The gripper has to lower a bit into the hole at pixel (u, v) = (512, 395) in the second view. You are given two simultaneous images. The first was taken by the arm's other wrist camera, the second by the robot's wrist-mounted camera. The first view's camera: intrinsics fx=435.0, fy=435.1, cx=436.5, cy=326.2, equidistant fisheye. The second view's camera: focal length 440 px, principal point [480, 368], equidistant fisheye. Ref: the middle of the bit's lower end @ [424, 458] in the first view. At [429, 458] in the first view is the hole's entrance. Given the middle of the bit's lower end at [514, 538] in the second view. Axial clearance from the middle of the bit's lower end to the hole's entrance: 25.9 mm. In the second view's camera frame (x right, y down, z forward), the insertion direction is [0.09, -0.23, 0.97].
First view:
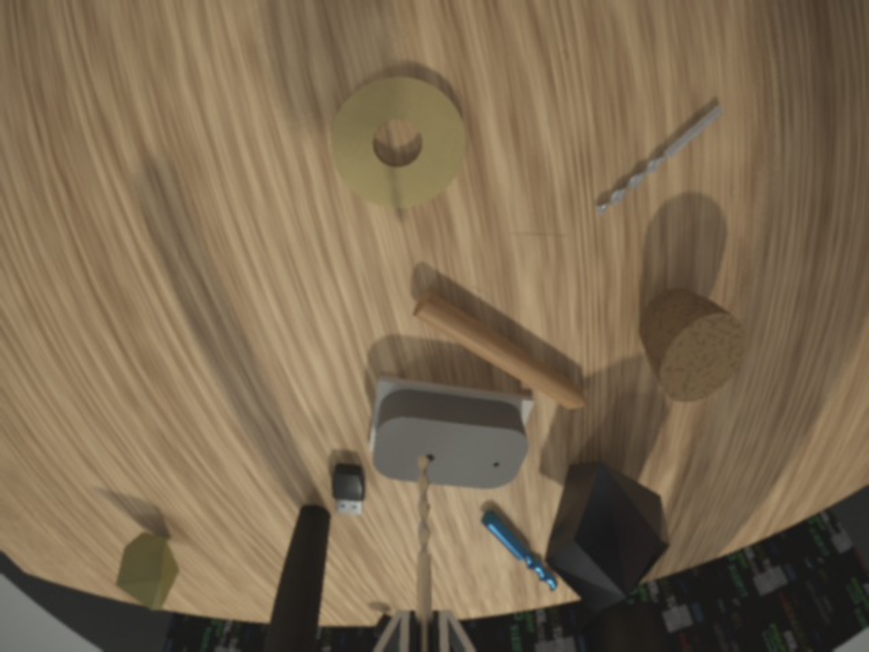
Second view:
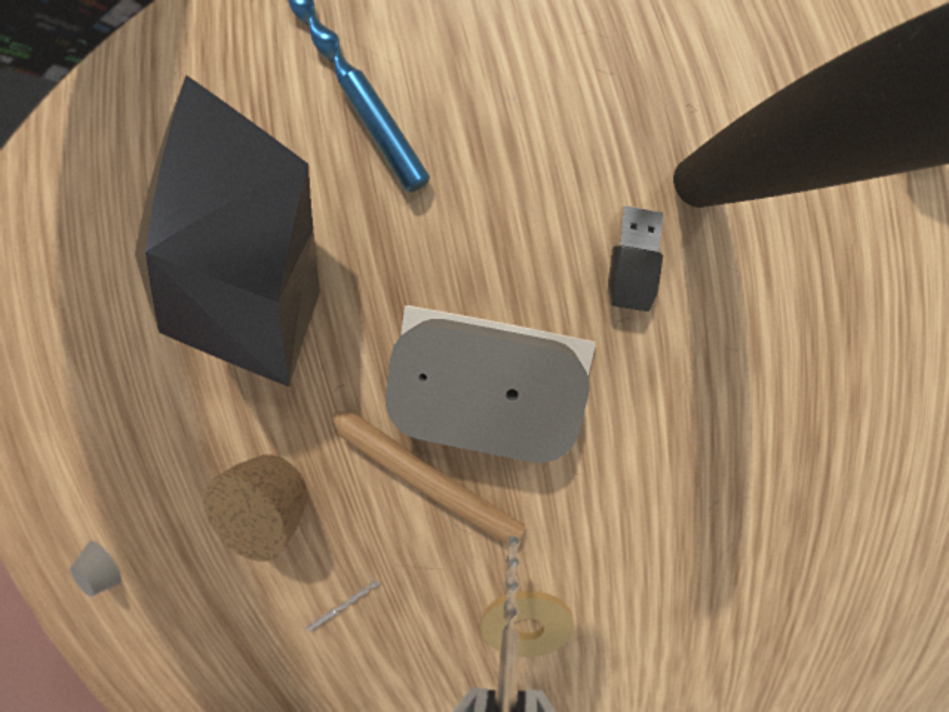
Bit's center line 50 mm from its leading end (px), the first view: [424, 634]
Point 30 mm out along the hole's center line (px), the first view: [430, 527]
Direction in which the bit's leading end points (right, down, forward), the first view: [-0.02, -0.50, 0.87]
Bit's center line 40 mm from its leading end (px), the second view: [507, 672]
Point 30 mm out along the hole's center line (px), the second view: [509, 438]
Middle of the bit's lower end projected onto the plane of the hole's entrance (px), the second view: [516, 487]
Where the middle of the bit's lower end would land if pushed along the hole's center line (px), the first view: [424, 398]
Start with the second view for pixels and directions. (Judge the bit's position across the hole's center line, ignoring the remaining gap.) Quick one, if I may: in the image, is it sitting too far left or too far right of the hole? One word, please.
right
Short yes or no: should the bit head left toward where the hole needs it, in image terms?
Yes
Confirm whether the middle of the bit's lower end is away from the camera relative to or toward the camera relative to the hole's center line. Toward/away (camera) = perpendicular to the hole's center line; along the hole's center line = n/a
Away
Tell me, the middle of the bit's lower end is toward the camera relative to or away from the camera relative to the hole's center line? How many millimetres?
Away, 27.8 mm
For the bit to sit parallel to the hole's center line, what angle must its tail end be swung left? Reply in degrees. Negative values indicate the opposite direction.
0.0
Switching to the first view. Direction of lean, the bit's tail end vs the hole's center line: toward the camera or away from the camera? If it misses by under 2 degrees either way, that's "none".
none
